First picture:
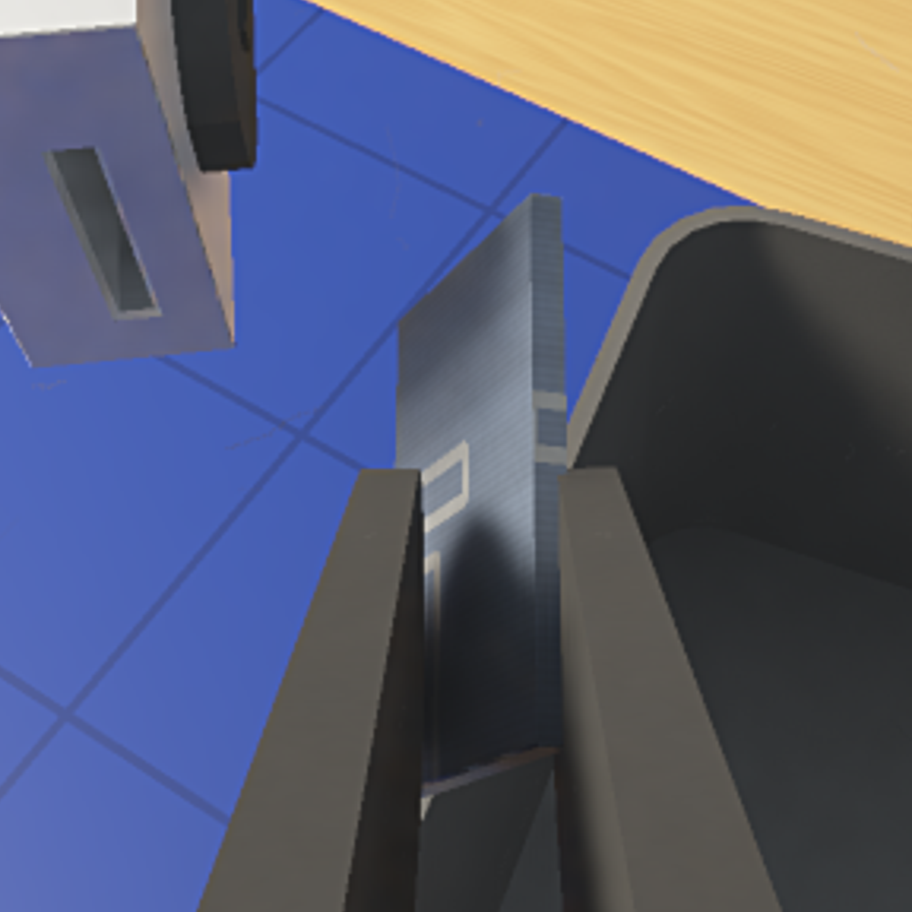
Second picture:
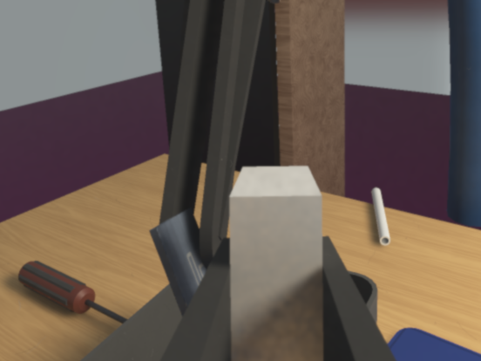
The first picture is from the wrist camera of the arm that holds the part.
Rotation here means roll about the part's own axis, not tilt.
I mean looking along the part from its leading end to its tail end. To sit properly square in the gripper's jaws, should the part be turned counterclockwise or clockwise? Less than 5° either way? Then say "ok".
clockwise
